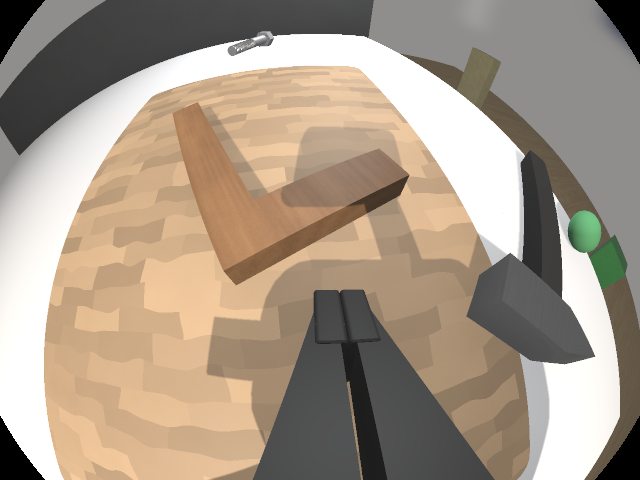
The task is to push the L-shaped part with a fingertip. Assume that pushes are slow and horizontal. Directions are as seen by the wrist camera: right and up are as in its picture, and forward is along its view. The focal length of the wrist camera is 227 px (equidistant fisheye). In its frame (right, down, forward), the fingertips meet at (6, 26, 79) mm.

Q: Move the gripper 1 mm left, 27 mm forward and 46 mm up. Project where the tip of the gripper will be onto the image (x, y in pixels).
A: (330, 197)

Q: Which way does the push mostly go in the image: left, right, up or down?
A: up

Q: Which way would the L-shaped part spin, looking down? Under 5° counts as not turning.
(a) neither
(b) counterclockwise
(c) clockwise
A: b
